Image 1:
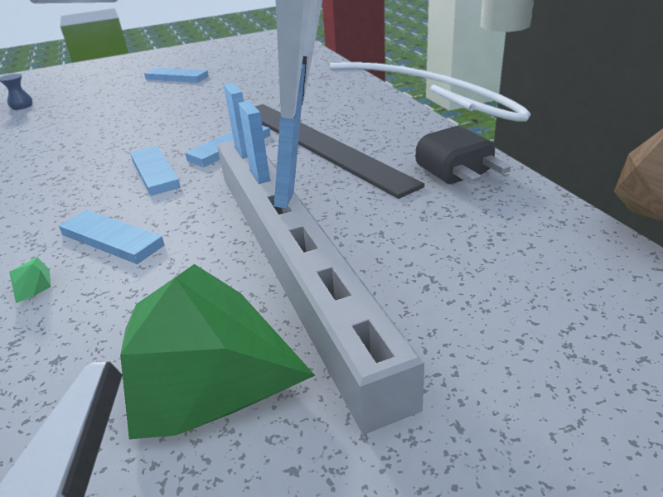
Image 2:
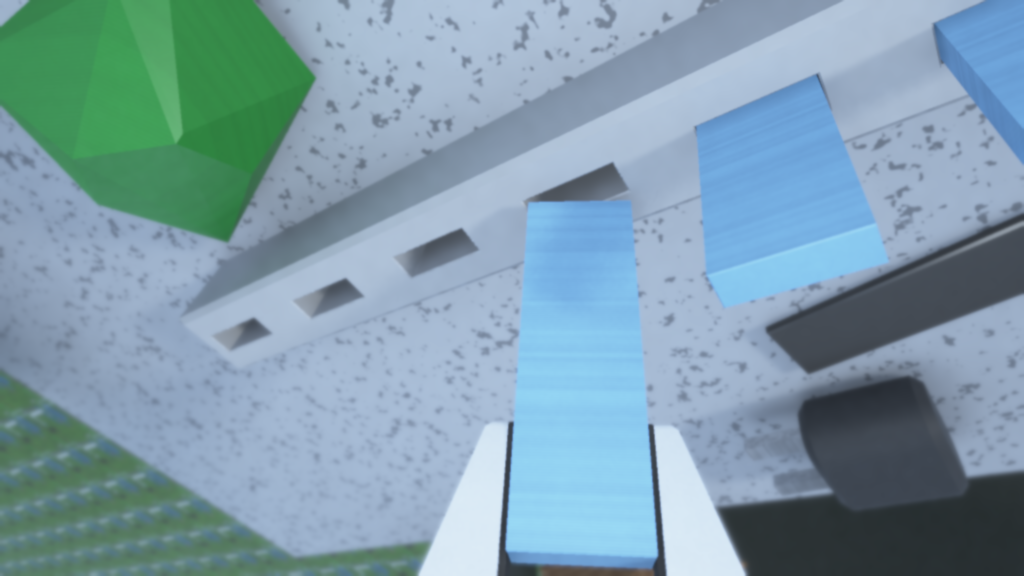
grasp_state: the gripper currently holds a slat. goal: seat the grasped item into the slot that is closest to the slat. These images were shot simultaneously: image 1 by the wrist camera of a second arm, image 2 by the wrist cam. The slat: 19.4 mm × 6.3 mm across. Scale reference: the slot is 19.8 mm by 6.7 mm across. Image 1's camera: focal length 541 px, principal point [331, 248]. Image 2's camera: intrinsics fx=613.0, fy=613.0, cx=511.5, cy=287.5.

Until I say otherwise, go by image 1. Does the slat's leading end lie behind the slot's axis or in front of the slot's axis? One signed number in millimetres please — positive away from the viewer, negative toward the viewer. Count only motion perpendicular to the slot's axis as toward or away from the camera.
+0.5
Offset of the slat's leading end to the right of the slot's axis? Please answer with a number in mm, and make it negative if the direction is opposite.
+2.6
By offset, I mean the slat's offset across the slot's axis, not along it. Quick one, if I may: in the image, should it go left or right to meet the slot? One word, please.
left
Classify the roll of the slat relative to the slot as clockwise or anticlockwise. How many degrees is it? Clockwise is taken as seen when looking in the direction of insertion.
clockwise, 29°
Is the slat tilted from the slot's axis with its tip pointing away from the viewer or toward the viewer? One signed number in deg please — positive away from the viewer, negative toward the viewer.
-3
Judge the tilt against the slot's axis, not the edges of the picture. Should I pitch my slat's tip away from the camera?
Yes.
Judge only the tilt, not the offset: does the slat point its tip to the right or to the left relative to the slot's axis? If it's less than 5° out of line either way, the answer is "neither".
left
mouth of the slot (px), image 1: [279, 203]
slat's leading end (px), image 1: [284, 199]
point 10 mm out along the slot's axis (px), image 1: [276, 185]
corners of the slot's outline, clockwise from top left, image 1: [267, 196], [279, 193], [292, 210], [279, 214]
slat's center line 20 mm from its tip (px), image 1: [287, 161]
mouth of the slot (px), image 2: [574, 196]
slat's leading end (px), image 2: [579, 212]
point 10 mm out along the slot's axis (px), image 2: [568, 228]
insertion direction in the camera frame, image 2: [0.18, -0.68, 0.71]
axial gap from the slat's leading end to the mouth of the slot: 1.7 mm
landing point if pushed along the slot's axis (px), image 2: [580, 207]
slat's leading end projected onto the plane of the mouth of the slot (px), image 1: [284, 202]
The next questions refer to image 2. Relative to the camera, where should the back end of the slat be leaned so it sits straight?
Toward the camera
